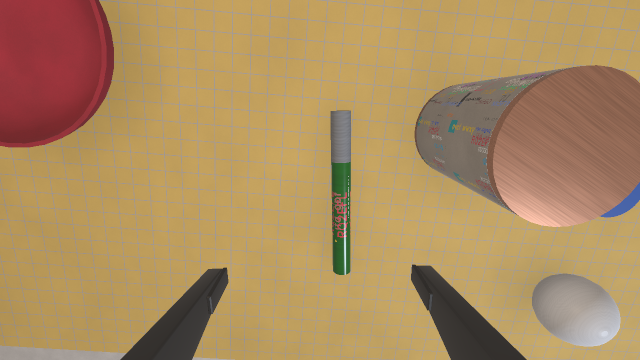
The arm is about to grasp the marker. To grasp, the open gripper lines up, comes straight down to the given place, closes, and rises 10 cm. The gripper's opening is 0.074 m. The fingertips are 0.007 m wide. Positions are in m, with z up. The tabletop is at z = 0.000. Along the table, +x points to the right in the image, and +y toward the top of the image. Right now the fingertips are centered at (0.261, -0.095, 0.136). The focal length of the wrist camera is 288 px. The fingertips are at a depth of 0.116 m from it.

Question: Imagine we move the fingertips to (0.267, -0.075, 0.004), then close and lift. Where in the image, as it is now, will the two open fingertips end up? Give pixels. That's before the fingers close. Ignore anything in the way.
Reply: (280, 163) and (369, 161)

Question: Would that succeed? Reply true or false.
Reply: true
